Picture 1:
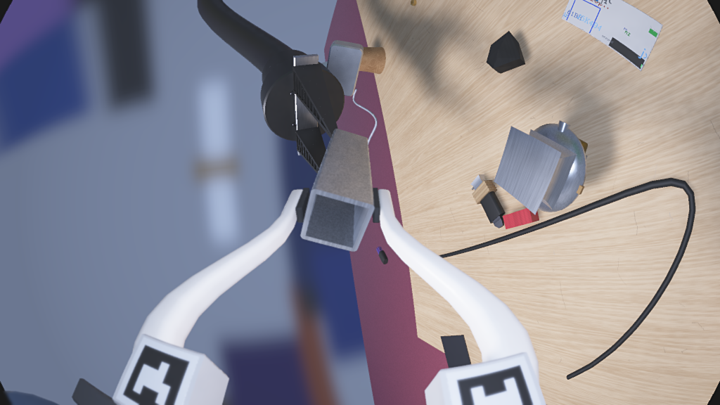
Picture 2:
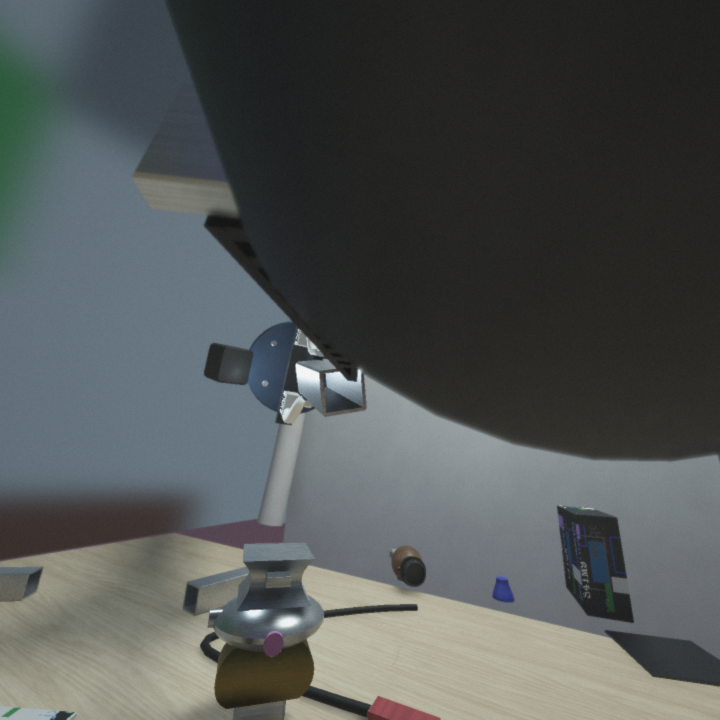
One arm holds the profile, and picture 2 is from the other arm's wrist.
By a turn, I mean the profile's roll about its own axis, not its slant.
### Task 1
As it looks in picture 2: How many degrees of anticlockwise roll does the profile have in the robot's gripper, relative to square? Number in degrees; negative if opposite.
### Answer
17.9
